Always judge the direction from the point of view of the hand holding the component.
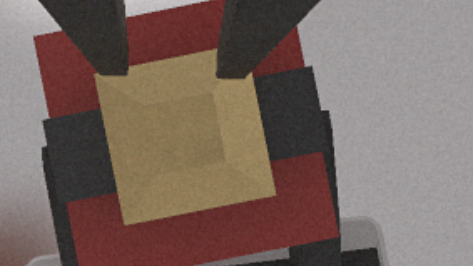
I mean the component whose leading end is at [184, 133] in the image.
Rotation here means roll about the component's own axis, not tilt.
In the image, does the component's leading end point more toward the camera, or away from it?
Toward
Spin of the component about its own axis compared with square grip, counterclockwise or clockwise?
Clockwise
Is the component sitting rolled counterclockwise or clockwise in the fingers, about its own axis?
Clockwise
